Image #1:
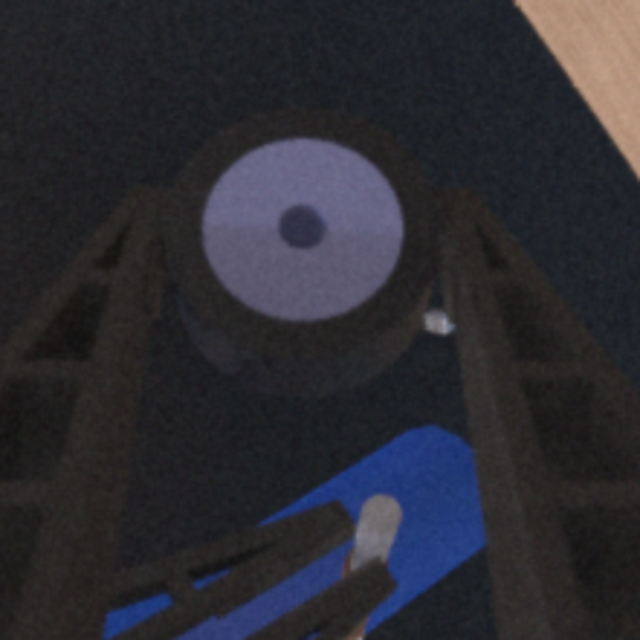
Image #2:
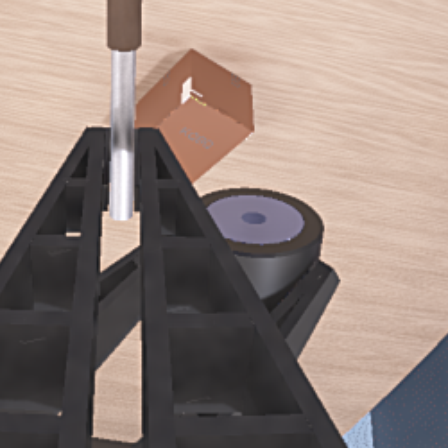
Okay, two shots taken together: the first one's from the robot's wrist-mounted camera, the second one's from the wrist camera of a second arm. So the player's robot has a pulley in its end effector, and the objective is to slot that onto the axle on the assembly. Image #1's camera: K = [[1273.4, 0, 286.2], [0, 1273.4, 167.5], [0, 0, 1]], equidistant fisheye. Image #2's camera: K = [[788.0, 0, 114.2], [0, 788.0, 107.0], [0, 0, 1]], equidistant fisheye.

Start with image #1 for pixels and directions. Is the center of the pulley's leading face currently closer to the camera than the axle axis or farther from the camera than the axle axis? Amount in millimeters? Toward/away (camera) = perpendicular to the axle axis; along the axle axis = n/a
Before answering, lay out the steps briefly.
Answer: Image #1: leading end at (302, 277), axle at (381, 514)
Image #2: leading end at (254, 218), axle at (121, 215)
Let g be the gap along the axis, d the offset away from image #1's camera, and s the offset to the right in image #1
s ≈ -15.1 mm
In image #1 it looks 31.1 mm out along the axis: 0.22 g + 0.96 d + 0.18 s = 31.1
In image #2 it looks 0.6 mm out along the axis: 0.88 g - 0.3 d - 0.37 s = 0.6
Solving: g = 5.9 mm, d = 33.9 mm
Answer: farther, 33.9 mm
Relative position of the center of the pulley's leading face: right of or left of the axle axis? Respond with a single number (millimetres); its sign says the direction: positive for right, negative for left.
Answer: -15.1
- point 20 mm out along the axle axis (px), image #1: (390, 483)
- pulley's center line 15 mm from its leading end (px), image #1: (302, 236)
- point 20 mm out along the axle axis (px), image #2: (120, 280)
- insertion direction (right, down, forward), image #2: [0.01, -0.93, -0.36]
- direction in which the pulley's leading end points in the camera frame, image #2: [0.01, -0.93, -0.36]
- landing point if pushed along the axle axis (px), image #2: (255, 198)
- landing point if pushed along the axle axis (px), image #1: (302, 292)
